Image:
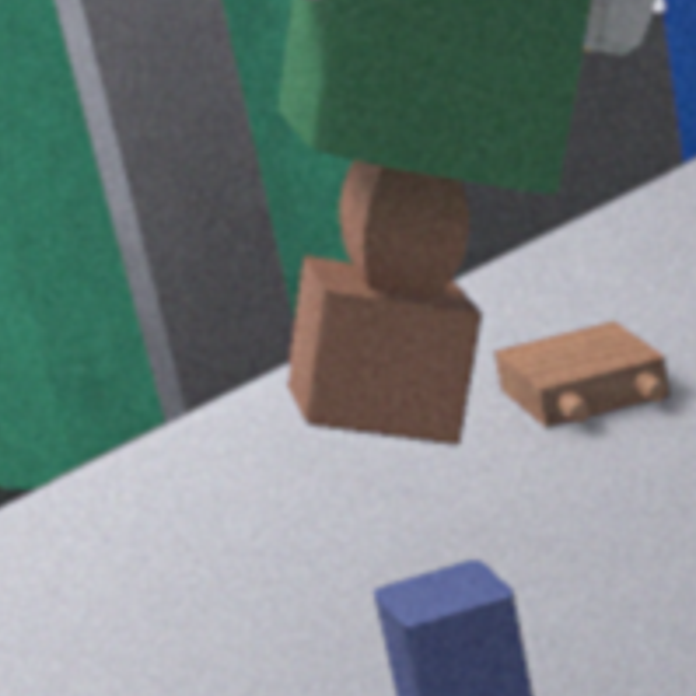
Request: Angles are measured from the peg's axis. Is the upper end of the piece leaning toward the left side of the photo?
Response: No
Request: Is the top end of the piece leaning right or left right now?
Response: Right
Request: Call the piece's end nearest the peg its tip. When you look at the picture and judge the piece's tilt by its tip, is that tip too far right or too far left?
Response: The tip is too far left.
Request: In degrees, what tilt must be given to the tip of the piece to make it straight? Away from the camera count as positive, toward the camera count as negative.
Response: +4°
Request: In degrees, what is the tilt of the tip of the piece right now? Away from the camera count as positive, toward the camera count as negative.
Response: -4°
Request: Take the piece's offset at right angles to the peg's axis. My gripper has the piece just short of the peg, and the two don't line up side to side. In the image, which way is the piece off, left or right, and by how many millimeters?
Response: Left, 4.4 mm
